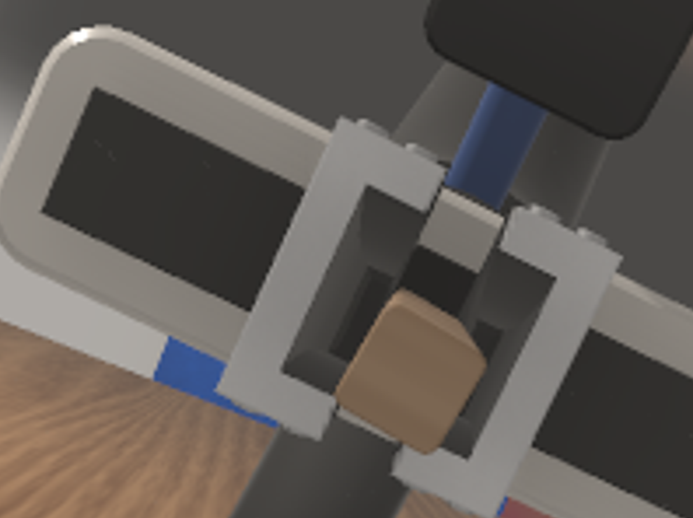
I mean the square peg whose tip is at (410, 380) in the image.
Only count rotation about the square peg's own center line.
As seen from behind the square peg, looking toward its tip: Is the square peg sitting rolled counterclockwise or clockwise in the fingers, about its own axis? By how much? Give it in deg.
Counterclockwise, 5°
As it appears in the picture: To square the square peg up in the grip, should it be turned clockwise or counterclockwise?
Counterclockwise
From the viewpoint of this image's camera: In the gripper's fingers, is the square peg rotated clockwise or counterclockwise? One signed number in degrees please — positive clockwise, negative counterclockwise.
5
